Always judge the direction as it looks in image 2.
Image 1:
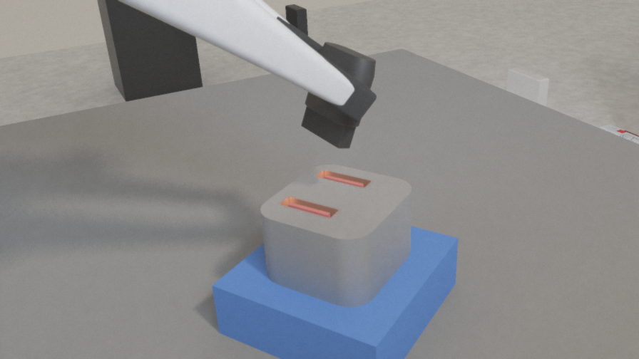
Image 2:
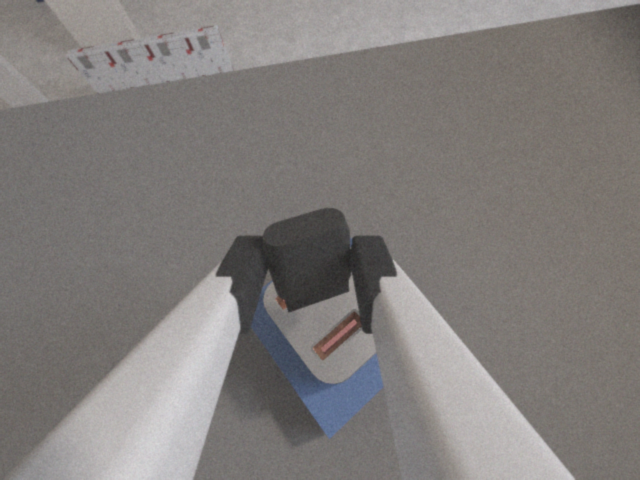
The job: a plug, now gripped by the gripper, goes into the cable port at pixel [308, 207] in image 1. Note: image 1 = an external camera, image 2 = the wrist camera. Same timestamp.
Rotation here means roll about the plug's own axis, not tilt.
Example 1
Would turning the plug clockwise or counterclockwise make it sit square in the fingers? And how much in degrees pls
clockwise, 19.0 degrees
